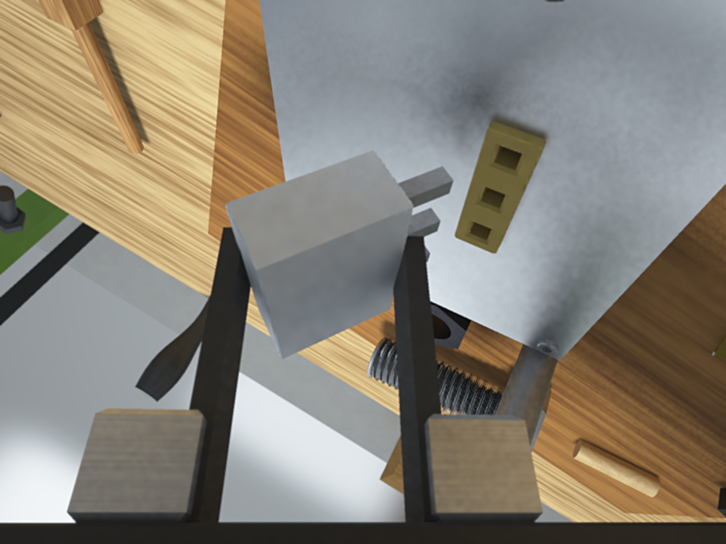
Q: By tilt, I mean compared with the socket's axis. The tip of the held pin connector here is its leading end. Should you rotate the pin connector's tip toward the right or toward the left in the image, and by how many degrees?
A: Toward the left, 33.7°

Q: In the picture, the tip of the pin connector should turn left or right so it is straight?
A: left

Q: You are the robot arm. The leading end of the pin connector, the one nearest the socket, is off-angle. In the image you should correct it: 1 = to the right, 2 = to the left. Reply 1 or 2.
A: 2

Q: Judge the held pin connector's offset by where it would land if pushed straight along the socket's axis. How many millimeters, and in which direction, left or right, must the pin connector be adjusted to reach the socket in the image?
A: 8.5 mm, right

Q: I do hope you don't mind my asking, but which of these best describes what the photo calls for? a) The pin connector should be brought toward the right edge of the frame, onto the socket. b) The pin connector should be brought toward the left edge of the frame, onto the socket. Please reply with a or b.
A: a

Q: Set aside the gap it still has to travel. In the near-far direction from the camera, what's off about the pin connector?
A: It's too near the camera.

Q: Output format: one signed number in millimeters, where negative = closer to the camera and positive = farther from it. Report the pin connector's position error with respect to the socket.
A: -4.8

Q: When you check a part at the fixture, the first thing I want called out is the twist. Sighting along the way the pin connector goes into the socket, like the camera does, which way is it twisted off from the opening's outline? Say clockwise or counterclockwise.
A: clockwise

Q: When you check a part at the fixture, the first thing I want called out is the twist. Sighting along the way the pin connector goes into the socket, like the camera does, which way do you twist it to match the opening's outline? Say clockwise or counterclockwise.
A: counterclockwise
